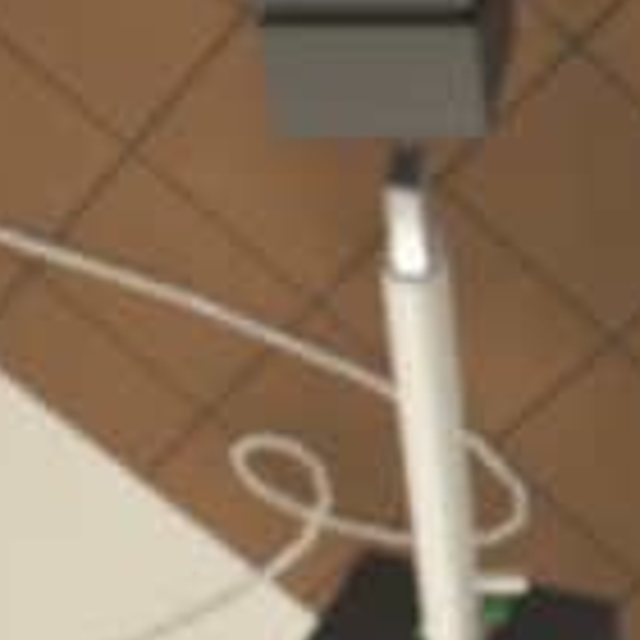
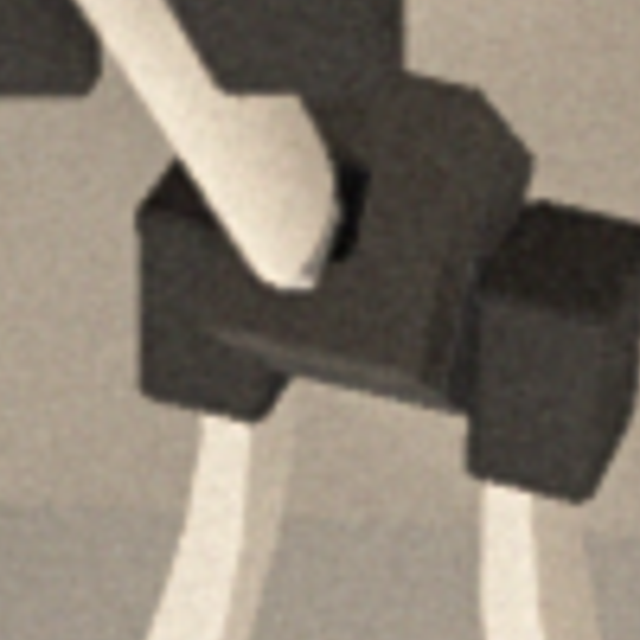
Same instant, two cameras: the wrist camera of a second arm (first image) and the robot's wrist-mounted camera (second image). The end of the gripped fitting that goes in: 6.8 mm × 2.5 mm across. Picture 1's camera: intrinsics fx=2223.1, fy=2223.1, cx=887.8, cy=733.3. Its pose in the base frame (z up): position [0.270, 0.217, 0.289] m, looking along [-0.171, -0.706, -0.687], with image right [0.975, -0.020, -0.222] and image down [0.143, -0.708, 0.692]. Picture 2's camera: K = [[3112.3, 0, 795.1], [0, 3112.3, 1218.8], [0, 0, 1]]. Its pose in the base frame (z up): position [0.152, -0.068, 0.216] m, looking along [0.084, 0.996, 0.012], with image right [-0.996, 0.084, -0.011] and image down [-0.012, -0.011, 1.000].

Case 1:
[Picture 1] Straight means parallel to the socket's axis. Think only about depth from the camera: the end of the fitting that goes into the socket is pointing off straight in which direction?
Toward the camera
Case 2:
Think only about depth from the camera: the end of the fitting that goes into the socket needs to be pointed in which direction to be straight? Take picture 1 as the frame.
Away from the camera
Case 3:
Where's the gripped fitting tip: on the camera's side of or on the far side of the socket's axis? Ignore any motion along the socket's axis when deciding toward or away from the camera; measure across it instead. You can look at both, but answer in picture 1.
Camera's side
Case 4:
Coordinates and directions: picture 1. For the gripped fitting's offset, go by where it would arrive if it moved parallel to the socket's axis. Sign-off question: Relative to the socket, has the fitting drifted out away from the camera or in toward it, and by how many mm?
In toward the camera, 3.2 mm
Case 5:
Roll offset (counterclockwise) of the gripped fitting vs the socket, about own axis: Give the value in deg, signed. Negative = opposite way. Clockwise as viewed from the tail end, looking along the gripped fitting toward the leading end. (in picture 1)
-3
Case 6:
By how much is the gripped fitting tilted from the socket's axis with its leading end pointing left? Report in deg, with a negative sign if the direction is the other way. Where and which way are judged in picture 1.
-1
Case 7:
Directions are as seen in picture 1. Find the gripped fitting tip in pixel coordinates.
(404, 168)
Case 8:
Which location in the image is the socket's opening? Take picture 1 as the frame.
(402, 88)
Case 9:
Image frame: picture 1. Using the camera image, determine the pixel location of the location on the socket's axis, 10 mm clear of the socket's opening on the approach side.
(419, 214)
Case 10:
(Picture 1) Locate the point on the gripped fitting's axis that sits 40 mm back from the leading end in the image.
(449, 578)
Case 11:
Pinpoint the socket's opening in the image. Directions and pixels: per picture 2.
(338, 208)
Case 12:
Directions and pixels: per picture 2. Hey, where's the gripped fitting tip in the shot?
(309, 243)
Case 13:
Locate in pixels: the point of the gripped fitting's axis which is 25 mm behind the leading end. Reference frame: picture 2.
(236, 117)
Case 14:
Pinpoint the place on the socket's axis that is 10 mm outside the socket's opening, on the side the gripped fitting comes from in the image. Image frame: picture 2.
(301, 177)
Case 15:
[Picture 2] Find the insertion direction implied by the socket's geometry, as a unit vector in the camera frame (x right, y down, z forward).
[0.09, -0.13, 0.99]
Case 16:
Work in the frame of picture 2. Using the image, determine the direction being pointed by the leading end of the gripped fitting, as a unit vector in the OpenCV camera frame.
[0.01, -0.03, 1.00]
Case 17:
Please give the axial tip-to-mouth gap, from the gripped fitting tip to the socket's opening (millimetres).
4.8 mm
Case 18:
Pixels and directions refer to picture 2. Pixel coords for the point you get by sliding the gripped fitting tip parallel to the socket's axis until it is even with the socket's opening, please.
(326, 256)
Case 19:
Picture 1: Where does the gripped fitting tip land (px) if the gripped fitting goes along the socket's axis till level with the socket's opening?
(396, 105)
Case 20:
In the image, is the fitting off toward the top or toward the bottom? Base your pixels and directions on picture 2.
Bottom
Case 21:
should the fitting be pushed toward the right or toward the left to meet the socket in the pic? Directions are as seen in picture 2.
toward the right
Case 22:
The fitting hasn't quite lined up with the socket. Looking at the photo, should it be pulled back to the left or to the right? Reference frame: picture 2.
It should be pulled back to the right.
